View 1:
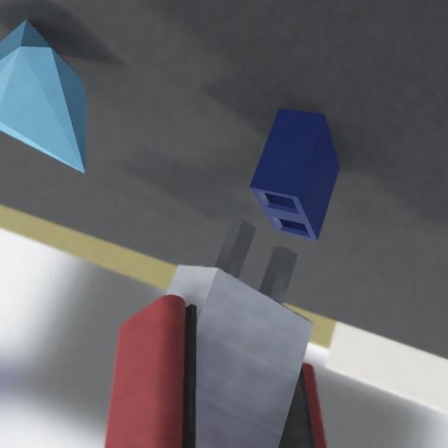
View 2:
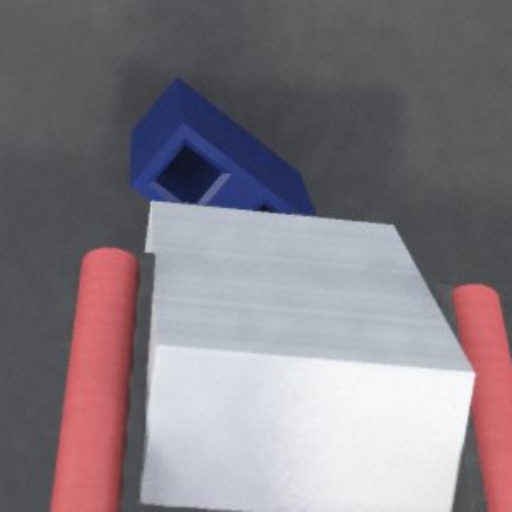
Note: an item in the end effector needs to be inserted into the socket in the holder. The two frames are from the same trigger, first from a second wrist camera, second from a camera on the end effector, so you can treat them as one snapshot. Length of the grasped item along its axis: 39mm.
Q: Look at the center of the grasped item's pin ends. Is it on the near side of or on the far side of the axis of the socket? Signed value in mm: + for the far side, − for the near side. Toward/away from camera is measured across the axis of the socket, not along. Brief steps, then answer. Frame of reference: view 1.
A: View 1: leading end at [265, 237], socket at [285, 215]
View 2: leading end at [252, 224], socket at [227, 209]
Let g be the gap along the axis, d the offset away from view 1's camera, and s the offset to the right in view 1
s ≈ -2.3 mm
In view 1 it looks 5.5 mm out along the axis: 0.94 g + 0.33 d = 5.5
In view 2 it looks 2.2 mm out along the axis: 0.4 g - 0.87 d + 0.3 s = 2.2
Solving: g = 6.0 mm, d = -0.5 mm
Final answer: -0.5
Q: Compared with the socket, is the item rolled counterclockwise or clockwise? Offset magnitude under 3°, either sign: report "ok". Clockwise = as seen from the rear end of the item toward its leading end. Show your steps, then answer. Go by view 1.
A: Across its leading end, its midline runs from [237, 219] to [291, 254]
Matched to the socket, that would run from [255, 222] to [274, 251]
So it's rolled about 32° counterclockwise
Final answer: counterclockwise
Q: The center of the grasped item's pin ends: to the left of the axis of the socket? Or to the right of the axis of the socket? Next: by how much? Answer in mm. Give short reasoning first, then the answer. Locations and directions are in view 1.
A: Leading end at [265, 237], socket at [285, 215]
Gap along the axis ≈ 6.0 mm
Pushed straight in, it lands at [274, 210]
Its miss has a component of 11.5 px left
Scale that way ≈ 4.96 px/mm
Offset = 11.5 / 4.96 = 2.3 mm
Final answer: 2.3 mm left
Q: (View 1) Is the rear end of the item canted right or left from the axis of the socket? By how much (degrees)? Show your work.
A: Leading end at [265, 237]
30 mm back along its center line: [212, 390]
If it were straight, that would be at [212, 390]
The difference has a component of 0.0 px left
At about 5.71 px/mm, that's 0.0 / 5.71 = 0.0 mm
Its rear end leans asin(0.0 / 30) = 0° that way
Final answer: 0°
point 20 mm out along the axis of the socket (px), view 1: [253, 309]
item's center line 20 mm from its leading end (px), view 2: [274, 313]
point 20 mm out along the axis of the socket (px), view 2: [244, 291]
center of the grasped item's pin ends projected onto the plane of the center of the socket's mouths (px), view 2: [246, 202]
